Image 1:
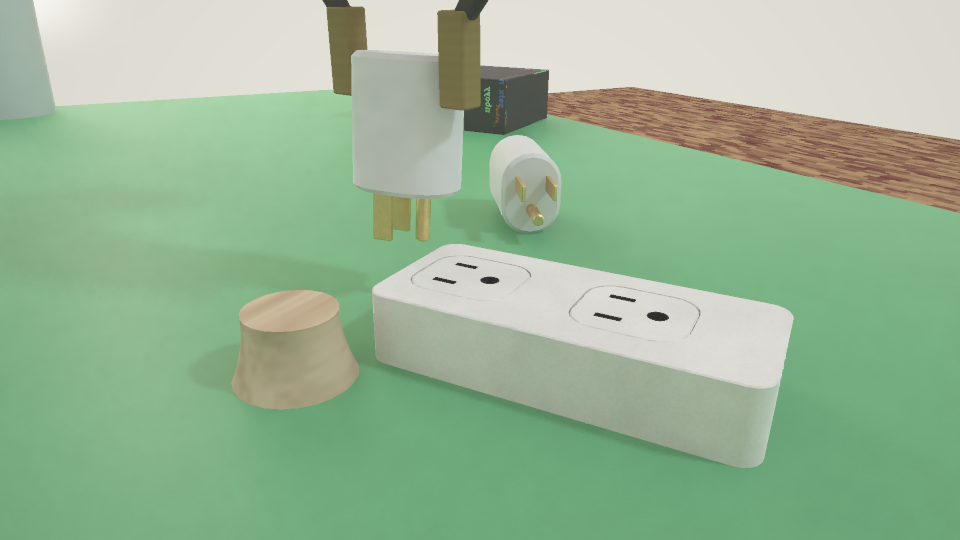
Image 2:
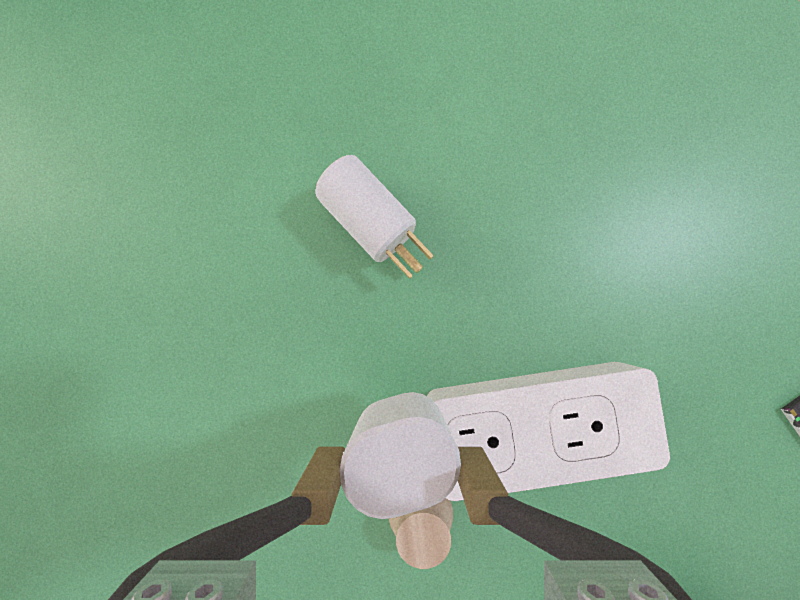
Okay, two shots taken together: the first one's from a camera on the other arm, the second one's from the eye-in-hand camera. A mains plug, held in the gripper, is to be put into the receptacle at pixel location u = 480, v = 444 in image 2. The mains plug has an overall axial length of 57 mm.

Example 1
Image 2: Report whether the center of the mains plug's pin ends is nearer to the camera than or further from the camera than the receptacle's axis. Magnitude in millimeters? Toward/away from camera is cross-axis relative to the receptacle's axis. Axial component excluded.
23.0 mm nearer
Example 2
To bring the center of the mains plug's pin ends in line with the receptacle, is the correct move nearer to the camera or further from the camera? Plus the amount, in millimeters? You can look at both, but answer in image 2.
23.0 mm further
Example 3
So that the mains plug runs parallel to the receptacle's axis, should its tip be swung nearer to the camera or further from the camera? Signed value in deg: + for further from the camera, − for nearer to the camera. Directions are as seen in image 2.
-3
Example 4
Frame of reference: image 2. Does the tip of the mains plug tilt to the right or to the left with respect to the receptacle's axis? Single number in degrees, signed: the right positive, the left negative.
-1
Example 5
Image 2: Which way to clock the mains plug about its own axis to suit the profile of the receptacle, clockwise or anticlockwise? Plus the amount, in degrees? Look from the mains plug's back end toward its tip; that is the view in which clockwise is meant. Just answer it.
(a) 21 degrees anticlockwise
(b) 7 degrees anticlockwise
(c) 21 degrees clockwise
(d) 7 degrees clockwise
d
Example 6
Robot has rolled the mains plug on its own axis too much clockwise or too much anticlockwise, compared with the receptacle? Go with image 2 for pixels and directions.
anticlockwise
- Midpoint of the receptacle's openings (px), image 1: (471, 276)
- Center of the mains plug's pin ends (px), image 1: (406, 237)
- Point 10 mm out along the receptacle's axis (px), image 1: (471, 243)
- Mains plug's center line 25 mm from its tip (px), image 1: (407, 160)
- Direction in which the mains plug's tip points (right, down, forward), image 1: [-0.05, 0.94, 0.33]
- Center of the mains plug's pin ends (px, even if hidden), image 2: (400, 416)
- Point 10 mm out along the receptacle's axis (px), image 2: (485, 453)
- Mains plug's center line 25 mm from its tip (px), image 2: (400, 434)
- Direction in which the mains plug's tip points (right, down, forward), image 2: [0.00, 0.08, 1.00]
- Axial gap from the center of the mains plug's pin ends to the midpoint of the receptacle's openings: 0.5 mm
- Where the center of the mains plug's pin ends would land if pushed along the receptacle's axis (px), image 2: (400, 416)
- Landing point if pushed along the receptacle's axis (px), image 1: (406, 238)
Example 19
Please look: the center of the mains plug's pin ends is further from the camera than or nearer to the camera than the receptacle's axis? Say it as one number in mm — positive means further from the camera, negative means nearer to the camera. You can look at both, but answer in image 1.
32.7
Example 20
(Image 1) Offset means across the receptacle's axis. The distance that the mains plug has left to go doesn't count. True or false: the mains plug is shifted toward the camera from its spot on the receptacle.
False
